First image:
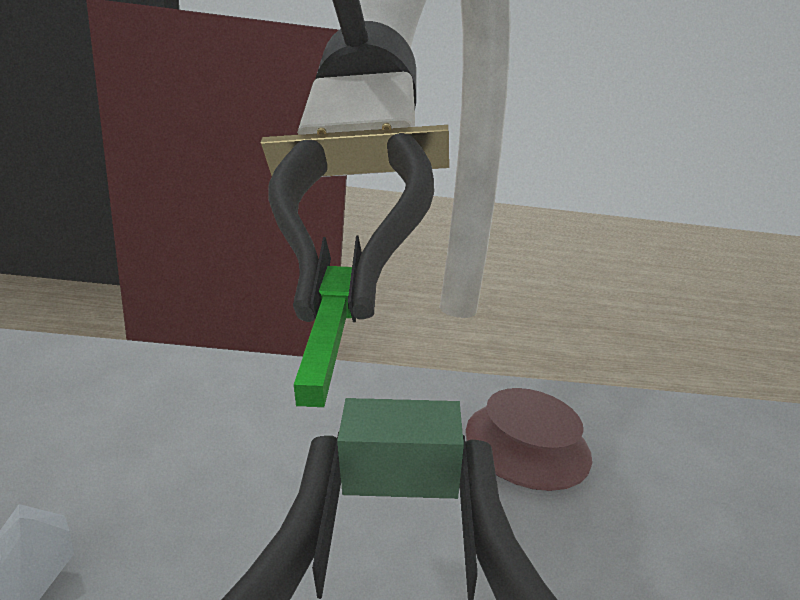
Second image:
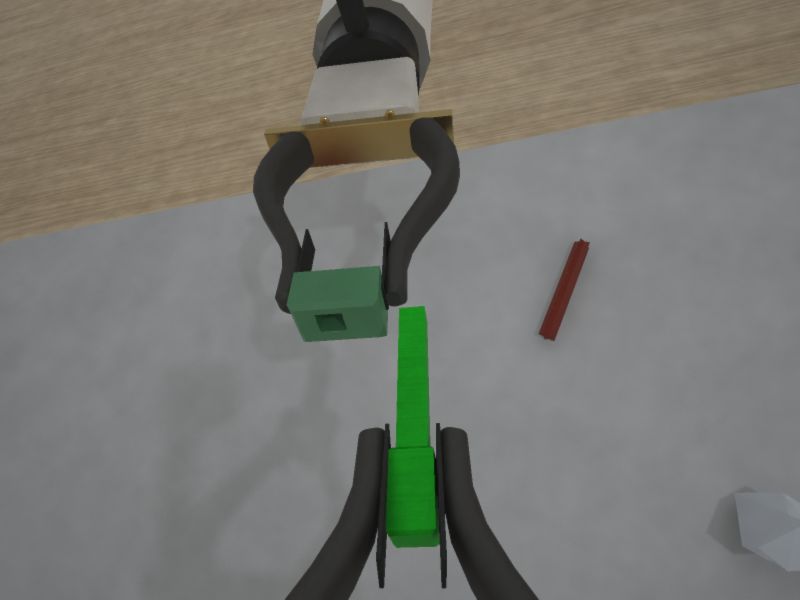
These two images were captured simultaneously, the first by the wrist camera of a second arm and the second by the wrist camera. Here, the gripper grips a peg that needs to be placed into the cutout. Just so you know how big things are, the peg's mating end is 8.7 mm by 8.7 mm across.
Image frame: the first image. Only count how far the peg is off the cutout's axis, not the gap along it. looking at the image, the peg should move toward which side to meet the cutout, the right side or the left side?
the right side

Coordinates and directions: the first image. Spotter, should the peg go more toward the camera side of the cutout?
No
